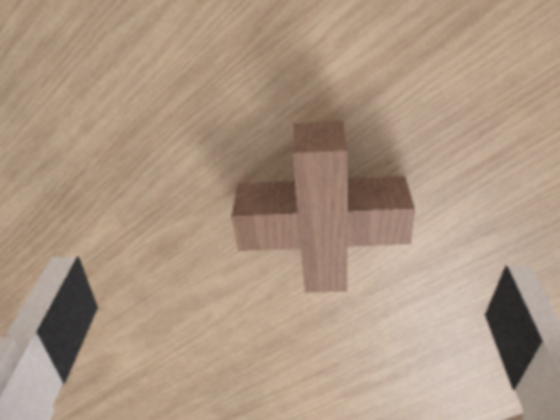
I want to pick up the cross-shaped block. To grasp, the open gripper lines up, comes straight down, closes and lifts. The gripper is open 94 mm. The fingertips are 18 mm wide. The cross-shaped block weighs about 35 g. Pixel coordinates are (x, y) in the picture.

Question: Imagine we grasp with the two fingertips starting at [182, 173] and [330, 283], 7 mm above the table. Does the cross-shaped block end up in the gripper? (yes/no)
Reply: no
